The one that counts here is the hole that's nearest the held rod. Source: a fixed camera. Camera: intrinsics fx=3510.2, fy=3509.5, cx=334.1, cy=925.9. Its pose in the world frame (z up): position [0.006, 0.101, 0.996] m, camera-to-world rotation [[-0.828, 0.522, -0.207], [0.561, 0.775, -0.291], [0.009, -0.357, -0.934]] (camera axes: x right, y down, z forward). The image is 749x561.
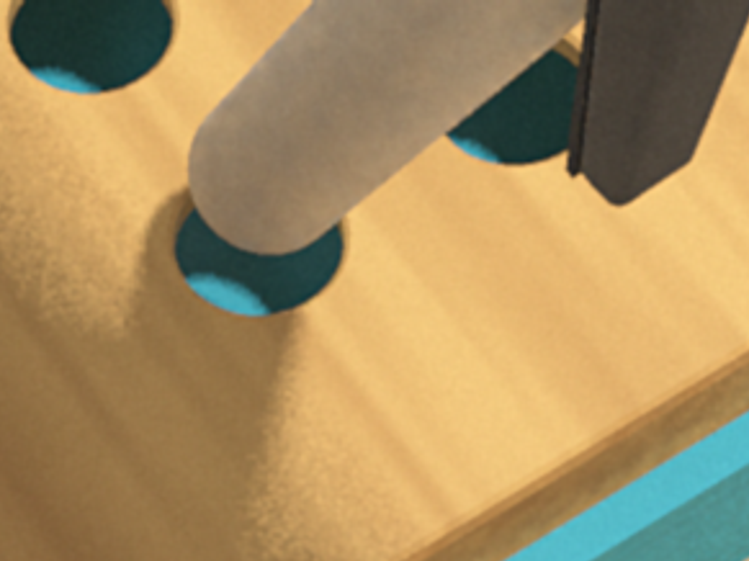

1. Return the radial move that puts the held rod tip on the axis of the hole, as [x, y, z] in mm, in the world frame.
[0.1, -0.9, 0.0]
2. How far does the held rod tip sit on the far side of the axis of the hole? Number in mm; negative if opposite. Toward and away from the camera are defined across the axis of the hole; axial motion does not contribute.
-0.7
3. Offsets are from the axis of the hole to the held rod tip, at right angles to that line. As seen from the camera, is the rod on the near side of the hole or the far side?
near
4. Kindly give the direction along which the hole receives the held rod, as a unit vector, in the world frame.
[0.00, 0.00, -1.00]
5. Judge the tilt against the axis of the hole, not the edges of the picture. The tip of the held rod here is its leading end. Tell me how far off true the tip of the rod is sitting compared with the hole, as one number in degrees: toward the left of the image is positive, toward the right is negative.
13.9°
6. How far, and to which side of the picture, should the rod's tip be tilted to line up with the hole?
13.9° to the right
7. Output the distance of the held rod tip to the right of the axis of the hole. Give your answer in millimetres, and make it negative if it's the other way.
0.6
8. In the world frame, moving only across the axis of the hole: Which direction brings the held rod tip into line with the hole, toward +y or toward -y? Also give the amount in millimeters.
0.9 mm -y
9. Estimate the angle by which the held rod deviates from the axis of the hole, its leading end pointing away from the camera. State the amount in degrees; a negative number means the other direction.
20.3
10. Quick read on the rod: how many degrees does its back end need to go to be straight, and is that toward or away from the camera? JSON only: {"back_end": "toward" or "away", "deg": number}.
{"back_end": "away", "deg": 20.3}
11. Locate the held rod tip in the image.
(266, 172)
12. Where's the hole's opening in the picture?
(258, 237)
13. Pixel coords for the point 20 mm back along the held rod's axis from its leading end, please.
(352, 92)
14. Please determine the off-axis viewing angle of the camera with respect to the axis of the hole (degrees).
32.0
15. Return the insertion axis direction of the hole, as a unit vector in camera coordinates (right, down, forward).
[-0.01, 0.36, 0.93]
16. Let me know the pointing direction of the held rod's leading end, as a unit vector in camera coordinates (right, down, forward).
[-0.26, 0.02, 0.97]
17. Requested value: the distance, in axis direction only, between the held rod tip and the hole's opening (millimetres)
8.3
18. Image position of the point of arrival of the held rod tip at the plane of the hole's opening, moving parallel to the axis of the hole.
(268, 246)
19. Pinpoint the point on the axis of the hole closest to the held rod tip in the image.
(257, 163)
